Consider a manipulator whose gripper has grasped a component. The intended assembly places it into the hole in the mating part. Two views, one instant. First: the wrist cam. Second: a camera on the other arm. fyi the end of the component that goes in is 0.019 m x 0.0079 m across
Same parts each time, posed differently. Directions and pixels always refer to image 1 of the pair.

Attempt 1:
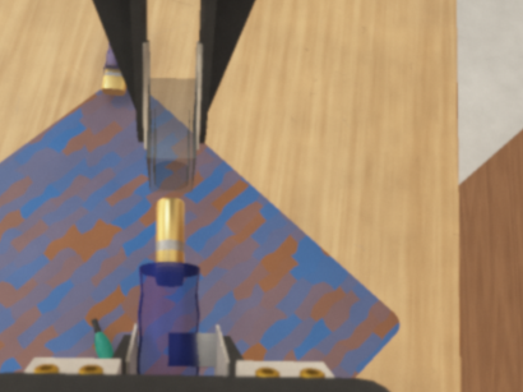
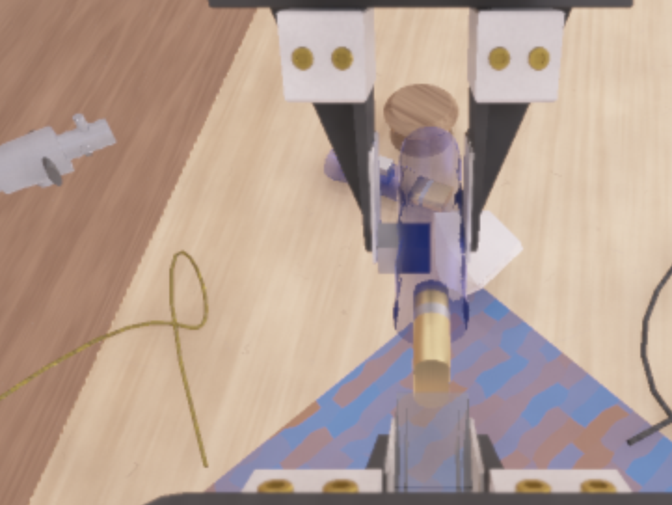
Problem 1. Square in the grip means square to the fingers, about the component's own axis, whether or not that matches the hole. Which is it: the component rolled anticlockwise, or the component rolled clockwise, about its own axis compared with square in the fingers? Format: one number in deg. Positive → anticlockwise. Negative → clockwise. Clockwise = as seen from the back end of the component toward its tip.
0
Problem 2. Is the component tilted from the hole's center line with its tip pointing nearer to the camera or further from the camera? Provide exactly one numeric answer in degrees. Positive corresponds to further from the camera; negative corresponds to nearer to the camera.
0
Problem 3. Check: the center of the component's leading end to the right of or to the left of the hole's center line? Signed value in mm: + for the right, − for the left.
0.0
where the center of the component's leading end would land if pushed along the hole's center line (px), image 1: (171, 176)
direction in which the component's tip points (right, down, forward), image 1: [0.02, -0.98, 0.19]

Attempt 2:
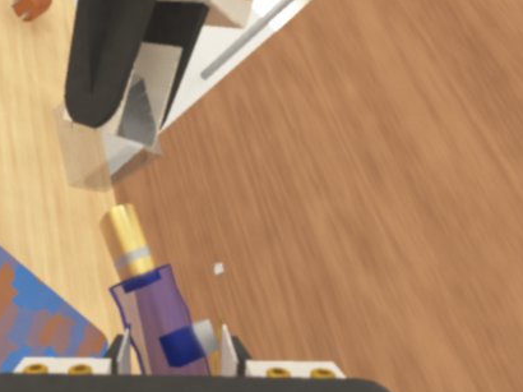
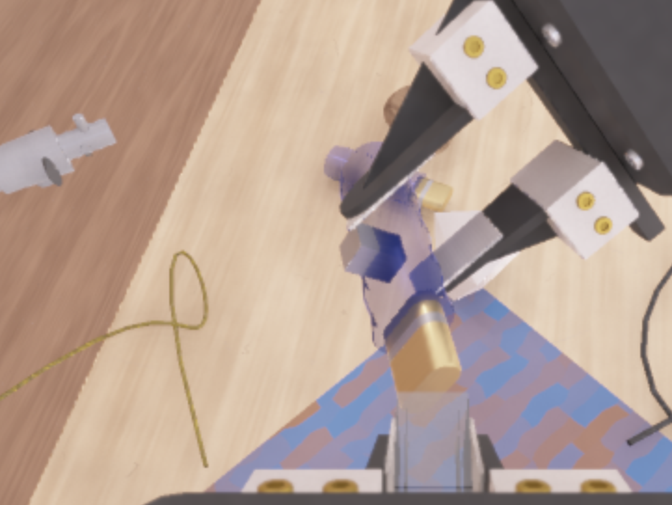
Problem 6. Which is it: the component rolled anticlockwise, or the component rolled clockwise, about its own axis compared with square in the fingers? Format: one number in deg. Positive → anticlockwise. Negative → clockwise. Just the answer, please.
-20
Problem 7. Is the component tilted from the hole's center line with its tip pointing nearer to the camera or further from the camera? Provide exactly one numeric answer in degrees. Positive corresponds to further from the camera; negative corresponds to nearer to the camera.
-9
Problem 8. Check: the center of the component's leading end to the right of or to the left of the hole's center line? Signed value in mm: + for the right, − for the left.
-2.8
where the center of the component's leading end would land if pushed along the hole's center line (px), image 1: (106, 177)
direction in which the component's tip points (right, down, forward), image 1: [-0.36, -0.93, 0.01]

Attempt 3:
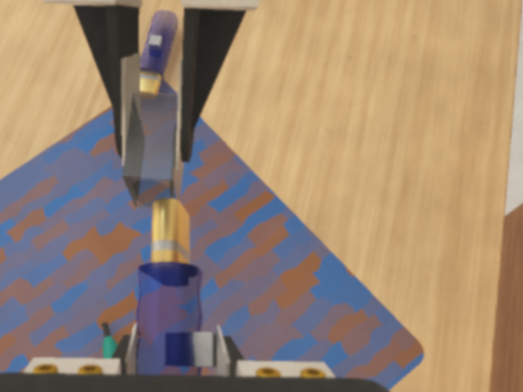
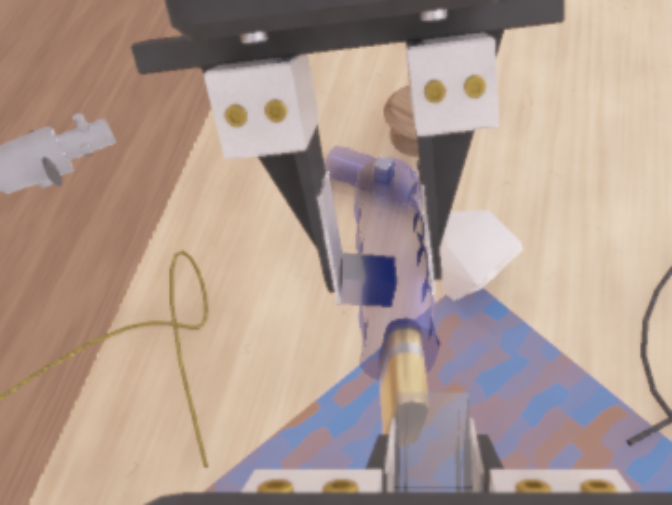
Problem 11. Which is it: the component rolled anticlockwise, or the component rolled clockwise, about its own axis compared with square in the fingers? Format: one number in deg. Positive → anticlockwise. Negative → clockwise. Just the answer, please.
16
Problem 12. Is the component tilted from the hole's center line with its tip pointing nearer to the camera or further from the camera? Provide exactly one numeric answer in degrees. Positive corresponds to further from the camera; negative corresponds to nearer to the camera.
1
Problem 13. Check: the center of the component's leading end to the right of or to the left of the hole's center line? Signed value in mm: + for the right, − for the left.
6.0
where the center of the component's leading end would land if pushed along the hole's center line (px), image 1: (172, 201)
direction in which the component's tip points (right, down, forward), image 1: [0.02, -0.98, 0.19]

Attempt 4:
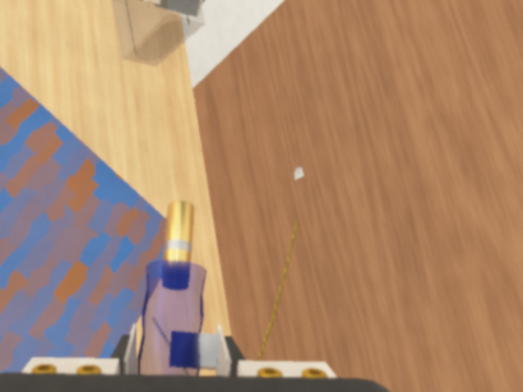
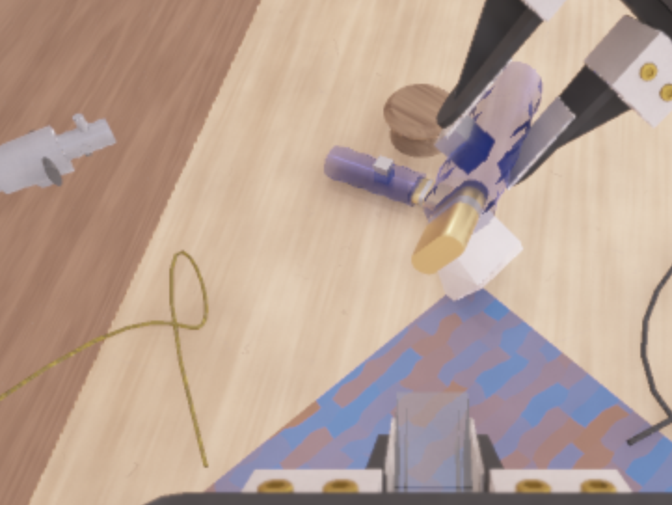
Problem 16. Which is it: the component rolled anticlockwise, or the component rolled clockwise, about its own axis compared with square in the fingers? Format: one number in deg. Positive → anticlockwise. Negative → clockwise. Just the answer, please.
0
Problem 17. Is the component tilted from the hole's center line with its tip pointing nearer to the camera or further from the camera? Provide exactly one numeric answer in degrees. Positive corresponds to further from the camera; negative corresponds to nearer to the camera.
14
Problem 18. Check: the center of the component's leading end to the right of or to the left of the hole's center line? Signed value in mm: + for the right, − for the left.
-3.7
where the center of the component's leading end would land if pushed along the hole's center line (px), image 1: (150, 47)
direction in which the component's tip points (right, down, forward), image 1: [0.08, -0.96, 0.27]
